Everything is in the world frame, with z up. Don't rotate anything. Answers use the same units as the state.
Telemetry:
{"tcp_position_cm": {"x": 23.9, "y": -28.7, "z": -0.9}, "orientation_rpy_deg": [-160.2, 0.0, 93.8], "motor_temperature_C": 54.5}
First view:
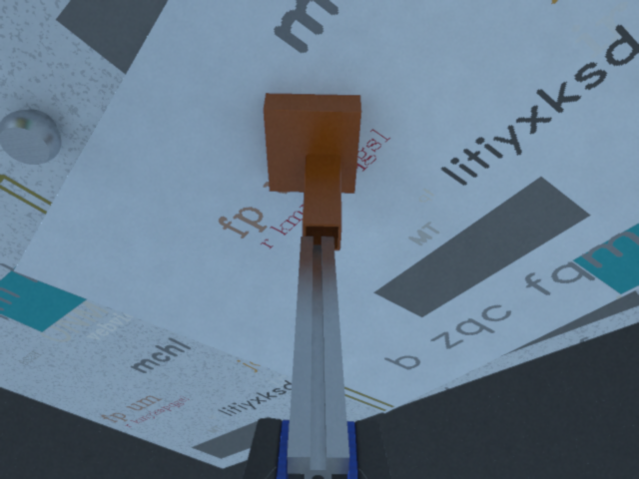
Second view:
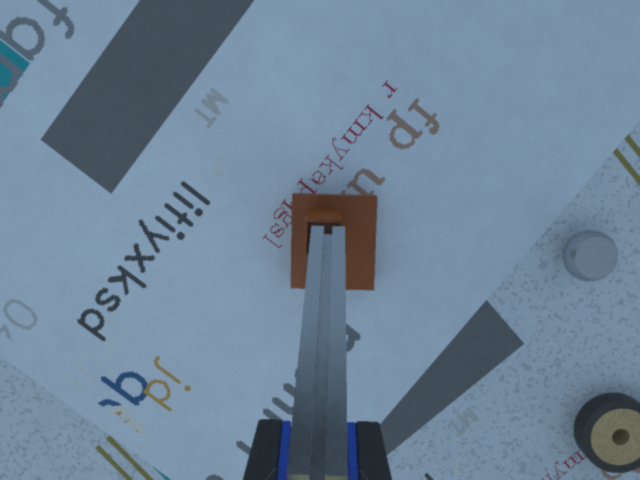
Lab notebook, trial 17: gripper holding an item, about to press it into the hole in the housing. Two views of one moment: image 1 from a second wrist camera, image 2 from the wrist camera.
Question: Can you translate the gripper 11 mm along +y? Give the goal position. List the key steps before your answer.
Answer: Now at {"x": 23.9, "y": -28.7, "z": -0.9}
Move by {"x": 0.0, "y": 1.1, "z": 0.0}
x: 23.9 + 0.0 = 23.9
y: -28.7 + 1.1 = -27.6
z: -0.9 + 0.0 = -0.9
Answer: {"x": 23.9, "y": -27.6, "z": -0.9}
